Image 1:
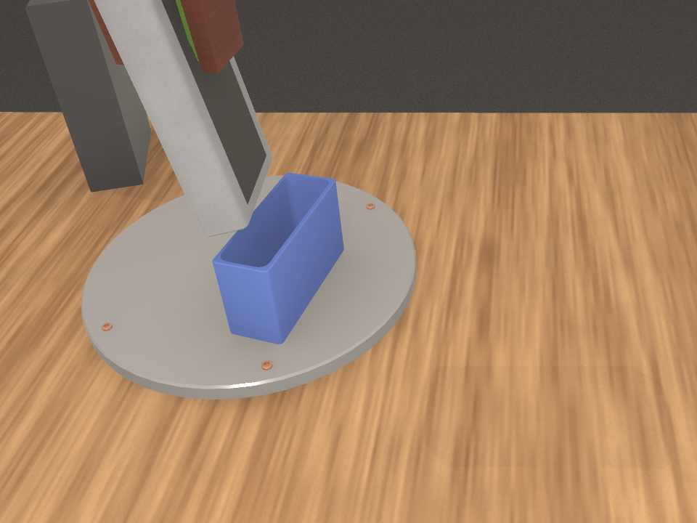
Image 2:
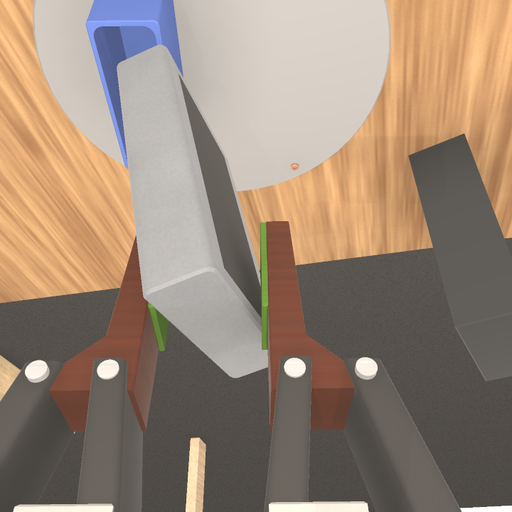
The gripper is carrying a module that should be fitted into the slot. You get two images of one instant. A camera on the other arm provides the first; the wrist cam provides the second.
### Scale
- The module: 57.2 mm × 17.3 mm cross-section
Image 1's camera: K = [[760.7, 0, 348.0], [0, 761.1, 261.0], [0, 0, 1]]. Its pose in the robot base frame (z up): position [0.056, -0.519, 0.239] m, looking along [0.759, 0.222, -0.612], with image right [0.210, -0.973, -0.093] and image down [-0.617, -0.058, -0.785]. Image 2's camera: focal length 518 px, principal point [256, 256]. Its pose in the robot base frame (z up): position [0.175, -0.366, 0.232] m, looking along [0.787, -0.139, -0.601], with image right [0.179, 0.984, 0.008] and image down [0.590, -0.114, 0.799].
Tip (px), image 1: [241, 194]
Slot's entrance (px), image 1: [277, 217]
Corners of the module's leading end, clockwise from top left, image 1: [236, 166], [272, 157], [246, 228], [205, 237]
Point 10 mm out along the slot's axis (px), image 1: [273, 195]
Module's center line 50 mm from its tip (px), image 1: [189, 73]
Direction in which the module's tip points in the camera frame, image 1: [0.29, 0.81, 0.52]
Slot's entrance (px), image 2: [139, 105]
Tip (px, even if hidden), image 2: [178, 119]
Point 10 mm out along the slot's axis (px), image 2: [136, 123]
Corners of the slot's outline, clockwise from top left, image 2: [90, 26], [153, 25], [177, 166], [128, 166]
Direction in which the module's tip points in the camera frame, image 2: [-0.22, -0.78, 0.58]
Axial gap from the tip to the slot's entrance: 7.8 mm
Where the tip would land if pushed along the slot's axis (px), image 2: [180, 105]
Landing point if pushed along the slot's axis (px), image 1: [244, 211]

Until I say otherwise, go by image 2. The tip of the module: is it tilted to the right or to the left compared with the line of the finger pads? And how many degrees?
Left, 12 deg

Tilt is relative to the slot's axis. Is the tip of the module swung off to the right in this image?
No.

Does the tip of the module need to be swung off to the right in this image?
Yes.

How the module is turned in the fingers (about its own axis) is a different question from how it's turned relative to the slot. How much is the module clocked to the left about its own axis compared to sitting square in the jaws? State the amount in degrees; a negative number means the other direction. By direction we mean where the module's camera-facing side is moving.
+18

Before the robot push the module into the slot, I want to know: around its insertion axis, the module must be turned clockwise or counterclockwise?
Clockwise

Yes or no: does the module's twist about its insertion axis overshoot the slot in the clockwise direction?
No

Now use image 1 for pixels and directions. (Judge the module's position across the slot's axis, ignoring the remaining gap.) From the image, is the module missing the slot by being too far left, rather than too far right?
Yes

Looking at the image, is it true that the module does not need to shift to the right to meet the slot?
No
